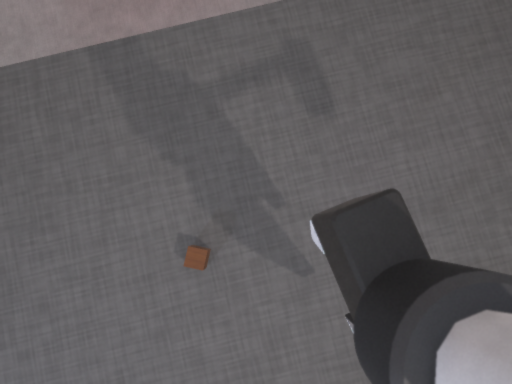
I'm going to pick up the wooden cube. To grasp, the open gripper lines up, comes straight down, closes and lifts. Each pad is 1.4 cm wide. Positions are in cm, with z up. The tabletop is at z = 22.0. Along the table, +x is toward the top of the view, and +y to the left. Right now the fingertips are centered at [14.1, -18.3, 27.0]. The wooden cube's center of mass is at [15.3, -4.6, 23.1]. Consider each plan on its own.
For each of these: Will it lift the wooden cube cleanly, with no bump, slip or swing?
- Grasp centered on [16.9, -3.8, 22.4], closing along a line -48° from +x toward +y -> No
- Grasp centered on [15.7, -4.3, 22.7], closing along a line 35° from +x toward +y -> Yes
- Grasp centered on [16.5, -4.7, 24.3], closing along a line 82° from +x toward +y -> No
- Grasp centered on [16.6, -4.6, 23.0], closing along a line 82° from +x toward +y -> Yes
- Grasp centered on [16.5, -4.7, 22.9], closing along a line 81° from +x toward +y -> Yes
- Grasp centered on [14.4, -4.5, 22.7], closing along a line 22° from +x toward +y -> Yes
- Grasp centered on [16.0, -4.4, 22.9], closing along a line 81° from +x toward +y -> Yes
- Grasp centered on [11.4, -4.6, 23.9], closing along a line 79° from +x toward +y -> No
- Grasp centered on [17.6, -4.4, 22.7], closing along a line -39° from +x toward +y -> No
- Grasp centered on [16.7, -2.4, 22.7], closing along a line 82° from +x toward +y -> No
